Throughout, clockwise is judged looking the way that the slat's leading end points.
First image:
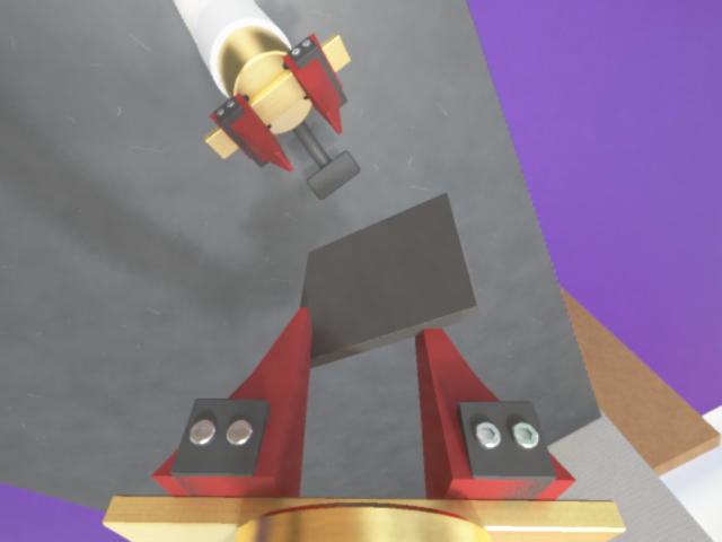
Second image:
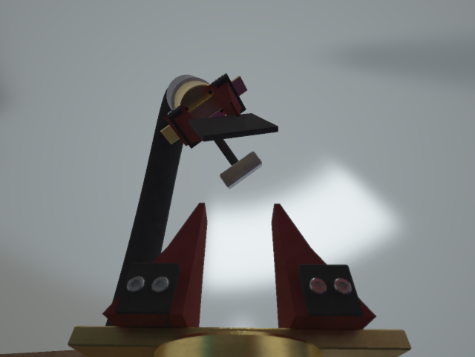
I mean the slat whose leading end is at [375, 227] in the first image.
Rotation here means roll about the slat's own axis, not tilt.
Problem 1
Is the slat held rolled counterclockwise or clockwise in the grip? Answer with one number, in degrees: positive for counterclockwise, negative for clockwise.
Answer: 29

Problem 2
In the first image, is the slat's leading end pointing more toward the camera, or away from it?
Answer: Away

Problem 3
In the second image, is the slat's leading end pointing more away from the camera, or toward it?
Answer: Toward
